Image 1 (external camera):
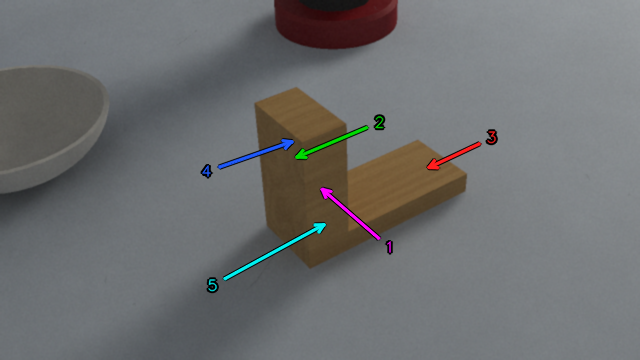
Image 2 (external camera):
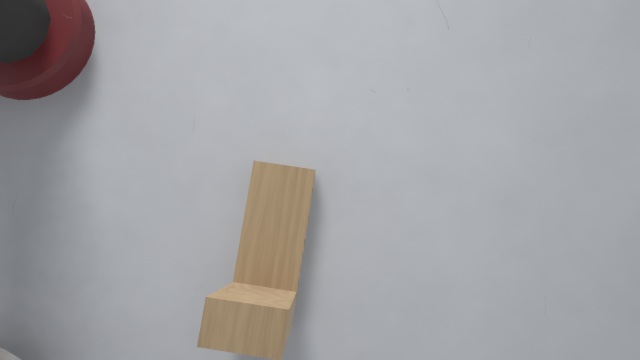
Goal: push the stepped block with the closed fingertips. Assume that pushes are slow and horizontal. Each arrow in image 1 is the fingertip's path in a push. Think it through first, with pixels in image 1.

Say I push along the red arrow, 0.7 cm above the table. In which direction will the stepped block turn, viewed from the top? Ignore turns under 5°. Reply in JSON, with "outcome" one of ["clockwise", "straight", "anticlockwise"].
Center of mass: (333, 183)
Path: (479, 143) to (428, 167)
The line of the push goes through the center of mass.
That leaves almost no lever to turn it.
Answer: {"outcome": "straight"}
